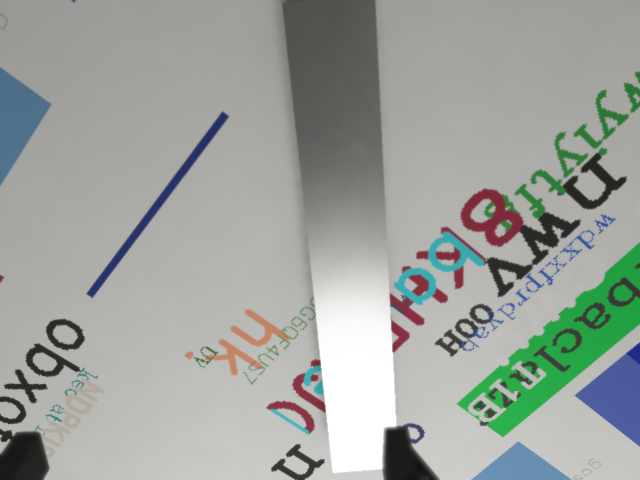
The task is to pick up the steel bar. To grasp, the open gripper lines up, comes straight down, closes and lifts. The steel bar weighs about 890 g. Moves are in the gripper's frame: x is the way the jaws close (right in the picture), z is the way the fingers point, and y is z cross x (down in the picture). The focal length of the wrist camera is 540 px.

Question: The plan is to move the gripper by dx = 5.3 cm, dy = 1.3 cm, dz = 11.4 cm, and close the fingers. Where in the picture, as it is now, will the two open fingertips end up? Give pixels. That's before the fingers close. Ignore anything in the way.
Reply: (300, 269) and (473, 267)

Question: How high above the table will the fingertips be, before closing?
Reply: 0.8 cm

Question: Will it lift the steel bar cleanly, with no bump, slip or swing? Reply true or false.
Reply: true

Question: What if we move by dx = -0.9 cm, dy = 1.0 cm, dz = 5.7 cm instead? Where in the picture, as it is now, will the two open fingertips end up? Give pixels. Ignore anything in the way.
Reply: (104, 341) and (332, 338)
